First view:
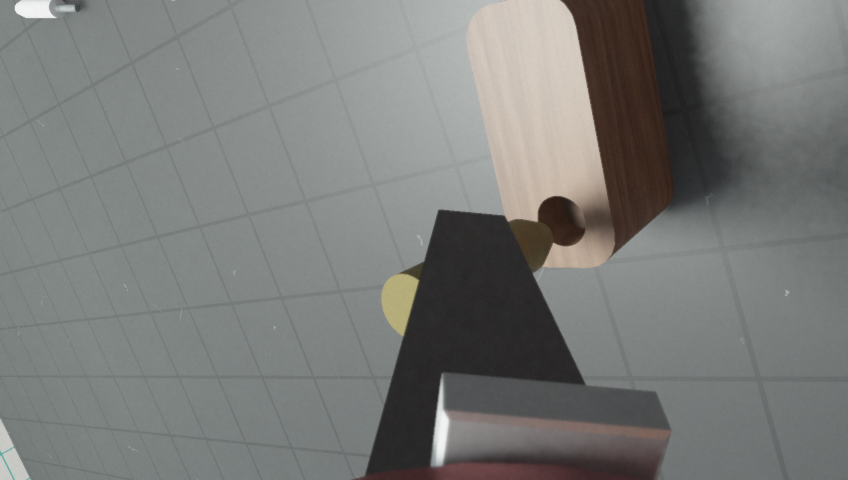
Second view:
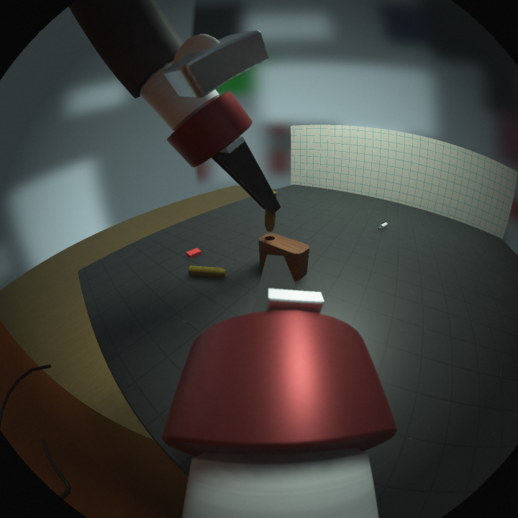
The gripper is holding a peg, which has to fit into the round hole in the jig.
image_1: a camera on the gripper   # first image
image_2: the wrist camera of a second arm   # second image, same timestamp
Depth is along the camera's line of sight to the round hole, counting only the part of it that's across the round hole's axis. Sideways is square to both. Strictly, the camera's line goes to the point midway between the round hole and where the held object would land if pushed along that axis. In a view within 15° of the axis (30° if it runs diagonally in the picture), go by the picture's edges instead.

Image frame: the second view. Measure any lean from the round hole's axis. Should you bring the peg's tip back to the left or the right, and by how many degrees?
The right, 3.3°
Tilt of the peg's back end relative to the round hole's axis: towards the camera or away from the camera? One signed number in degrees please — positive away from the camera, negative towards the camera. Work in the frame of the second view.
-5.6
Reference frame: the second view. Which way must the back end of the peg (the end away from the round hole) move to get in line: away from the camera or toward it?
Away from the camera
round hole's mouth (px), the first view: x=561, y=221
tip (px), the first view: x=538, y=237
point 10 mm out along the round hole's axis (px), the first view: x=542, y=234
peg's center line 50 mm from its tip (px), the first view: x=422, y=299
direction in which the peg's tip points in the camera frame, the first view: [0.60, -0.26, 0.76]
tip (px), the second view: x=269, y=230
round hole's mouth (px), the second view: x=269, y=238
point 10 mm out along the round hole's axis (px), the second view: x=269, y=231
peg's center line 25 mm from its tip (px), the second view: x=270, y=213
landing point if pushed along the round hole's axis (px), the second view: x=269, y=238
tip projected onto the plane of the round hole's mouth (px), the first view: x=561, y=221
